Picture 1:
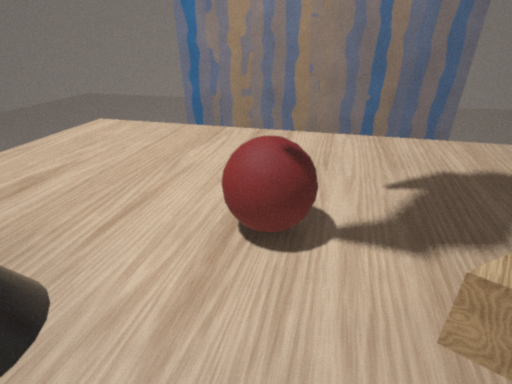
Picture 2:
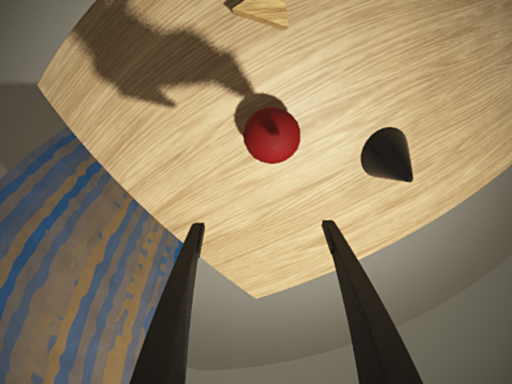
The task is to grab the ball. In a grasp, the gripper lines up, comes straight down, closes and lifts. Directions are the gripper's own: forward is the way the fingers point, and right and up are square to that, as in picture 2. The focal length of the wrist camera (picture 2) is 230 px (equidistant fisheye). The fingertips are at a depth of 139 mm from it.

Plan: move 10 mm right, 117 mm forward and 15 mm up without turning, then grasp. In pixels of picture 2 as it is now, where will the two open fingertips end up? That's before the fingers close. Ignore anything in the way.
(231, 132) and (302, 132)

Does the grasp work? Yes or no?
Yes

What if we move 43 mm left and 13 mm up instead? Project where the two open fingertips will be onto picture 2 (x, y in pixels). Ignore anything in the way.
(136, 208) and (253, 208)

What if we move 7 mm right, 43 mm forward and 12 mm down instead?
(223, 198) and (314, 196)

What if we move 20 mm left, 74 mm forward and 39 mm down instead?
(200, 200) and (275, 200)

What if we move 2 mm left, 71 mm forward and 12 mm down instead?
(216, 178) and (297, 177)
